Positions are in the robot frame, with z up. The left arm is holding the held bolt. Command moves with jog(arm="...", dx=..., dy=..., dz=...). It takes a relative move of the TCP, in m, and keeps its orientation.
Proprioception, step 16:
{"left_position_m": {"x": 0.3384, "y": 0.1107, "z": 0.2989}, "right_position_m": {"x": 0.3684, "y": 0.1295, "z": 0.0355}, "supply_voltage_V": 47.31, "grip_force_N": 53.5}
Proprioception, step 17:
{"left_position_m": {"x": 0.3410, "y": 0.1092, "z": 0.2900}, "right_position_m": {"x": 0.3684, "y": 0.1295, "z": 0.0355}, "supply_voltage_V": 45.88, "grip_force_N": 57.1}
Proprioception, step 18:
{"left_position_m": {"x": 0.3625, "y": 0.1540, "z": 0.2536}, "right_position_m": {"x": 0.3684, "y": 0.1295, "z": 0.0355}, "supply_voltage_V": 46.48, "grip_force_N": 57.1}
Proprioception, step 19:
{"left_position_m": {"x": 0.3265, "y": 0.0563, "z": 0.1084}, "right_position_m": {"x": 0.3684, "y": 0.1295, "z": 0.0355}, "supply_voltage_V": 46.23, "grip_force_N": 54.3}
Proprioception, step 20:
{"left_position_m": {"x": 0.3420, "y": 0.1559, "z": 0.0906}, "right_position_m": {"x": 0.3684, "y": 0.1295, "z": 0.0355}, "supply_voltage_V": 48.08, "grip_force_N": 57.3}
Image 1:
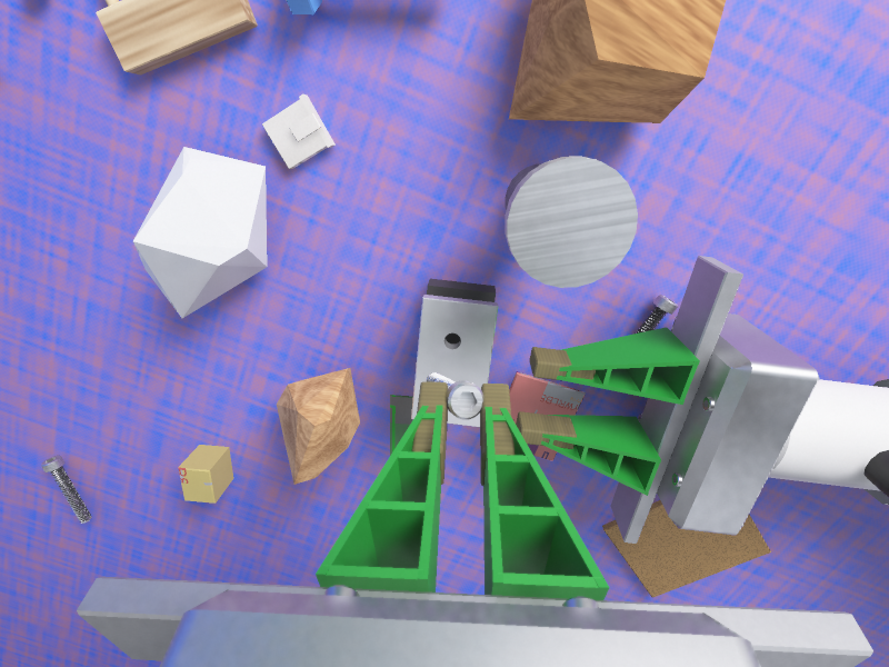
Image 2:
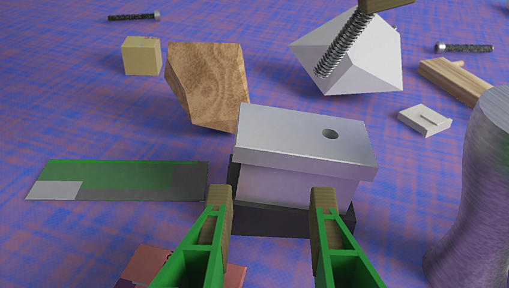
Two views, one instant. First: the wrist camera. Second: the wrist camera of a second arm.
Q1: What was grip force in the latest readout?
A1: 57.3 N
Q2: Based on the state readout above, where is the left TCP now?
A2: {"x": 0.3420, "y": 0.1559, "z": 0.0906}
